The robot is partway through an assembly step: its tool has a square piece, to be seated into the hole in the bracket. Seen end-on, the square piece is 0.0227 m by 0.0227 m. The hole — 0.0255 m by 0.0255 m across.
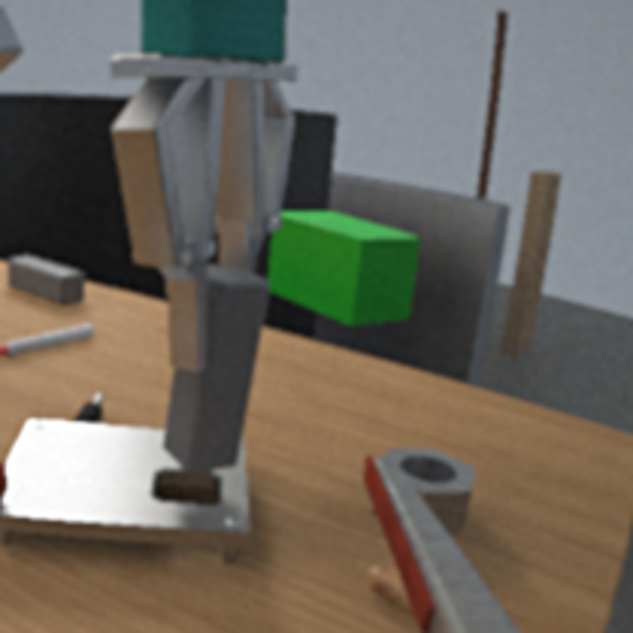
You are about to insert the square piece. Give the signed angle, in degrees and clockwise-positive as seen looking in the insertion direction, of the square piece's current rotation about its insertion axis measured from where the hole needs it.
-31°

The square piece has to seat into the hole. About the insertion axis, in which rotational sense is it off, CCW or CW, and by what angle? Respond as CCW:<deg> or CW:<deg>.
CCW:31

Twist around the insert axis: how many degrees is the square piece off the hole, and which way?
31°, counterclockwise

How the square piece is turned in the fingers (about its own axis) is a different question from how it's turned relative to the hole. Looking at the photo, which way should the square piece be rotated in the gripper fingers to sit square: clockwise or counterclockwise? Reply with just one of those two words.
counterclockwise

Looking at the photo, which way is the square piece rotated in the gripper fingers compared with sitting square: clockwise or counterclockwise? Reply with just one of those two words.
clockwise

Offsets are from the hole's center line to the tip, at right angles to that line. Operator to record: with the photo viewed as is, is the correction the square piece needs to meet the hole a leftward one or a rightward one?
Leftward

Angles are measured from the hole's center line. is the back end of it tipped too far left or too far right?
right
